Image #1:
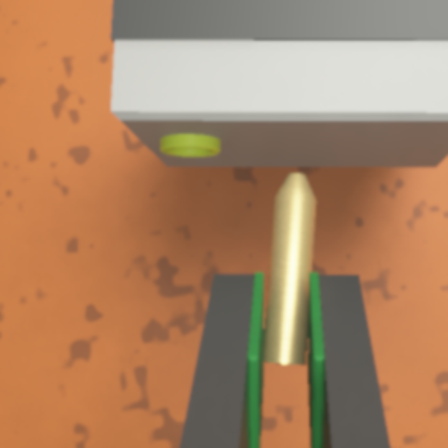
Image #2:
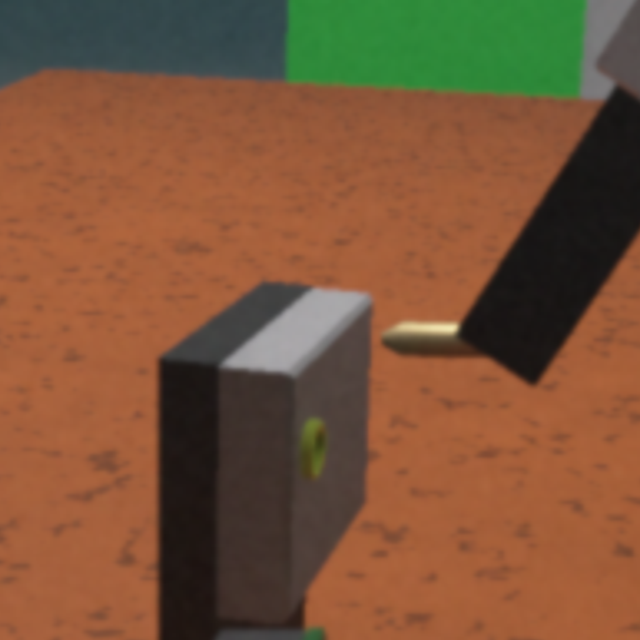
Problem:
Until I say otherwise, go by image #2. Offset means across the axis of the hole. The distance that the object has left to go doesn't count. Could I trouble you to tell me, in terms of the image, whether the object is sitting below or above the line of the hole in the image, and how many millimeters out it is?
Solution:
Above, 25.3 mm

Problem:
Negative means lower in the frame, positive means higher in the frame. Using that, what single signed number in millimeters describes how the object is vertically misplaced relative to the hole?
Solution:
+25.3 mm

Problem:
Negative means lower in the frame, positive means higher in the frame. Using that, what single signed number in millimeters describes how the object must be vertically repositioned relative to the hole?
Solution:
-25.3 mm

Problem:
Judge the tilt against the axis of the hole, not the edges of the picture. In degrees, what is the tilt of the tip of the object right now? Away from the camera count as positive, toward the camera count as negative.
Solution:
+5°

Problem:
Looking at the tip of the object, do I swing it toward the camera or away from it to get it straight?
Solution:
Toward

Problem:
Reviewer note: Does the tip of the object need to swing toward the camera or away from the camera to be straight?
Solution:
The tip needs to swing 5° toward the camera.

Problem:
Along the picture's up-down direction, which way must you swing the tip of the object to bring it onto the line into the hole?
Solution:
Upward

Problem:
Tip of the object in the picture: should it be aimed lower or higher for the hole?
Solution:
higher

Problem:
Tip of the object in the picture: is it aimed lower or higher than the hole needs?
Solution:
lower

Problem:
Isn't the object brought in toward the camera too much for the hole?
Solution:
No

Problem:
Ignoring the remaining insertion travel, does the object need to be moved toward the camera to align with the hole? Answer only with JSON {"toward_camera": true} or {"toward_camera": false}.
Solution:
{"toward_camera": true}
